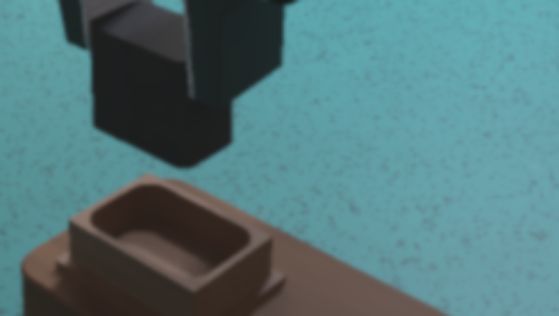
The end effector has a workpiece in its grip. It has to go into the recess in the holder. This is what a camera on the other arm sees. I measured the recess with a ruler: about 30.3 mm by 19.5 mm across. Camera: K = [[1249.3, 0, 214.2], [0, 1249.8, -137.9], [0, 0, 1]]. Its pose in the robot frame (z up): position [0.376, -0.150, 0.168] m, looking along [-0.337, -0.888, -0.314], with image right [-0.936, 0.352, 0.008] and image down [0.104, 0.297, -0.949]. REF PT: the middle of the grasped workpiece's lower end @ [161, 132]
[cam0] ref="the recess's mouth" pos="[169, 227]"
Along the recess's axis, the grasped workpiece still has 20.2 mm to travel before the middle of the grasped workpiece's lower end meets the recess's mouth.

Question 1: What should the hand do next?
It's lined up and straight, so guide it straight in.
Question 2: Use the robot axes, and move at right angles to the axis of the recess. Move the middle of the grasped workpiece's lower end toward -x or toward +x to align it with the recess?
-x
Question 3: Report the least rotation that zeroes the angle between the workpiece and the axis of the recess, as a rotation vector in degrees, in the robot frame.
[0, 0, 0]
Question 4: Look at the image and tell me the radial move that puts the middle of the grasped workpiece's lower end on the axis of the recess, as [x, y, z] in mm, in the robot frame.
[-0.9, 1.6, 0.0]
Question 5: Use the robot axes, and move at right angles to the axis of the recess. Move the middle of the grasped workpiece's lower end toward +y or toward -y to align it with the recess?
+y
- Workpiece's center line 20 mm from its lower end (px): [160, 37]
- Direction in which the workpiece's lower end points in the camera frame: [0.00, 0.95, 0.31]
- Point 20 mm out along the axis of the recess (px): [168, 136]
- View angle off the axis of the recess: 55.4°
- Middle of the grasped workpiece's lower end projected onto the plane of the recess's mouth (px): [162, 224]
